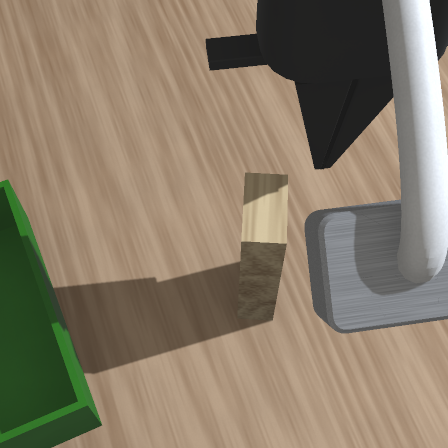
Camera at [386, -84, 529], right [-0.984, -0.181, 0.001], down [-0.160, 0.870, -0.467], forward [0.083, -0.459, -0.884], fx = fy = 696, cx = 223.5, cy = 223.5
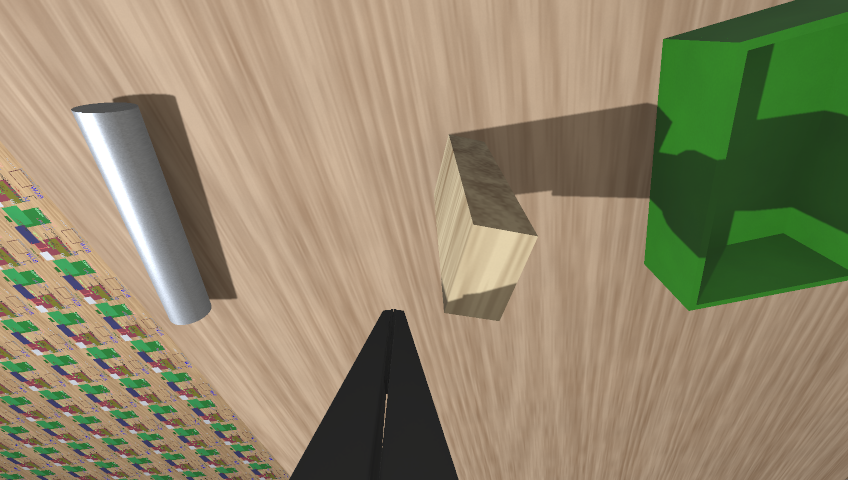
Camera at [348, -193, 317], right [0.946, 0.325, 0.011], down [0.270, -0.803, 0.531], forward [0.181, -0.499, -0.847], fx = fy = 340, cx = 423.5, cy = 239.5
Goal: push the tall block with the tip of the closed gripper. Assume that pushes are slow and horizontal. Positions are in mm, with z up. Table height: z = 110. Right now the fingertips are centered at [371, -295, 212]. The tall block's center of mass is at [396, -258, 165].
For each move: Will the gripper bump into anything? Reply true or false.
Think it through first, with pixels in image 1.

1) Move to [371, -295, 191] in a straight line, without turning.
Path of the gripper's tip: [320, 163] to [315, 183]
Height above the table: 102 mm to 81 mm
Nothing is in the way.
Answer: false
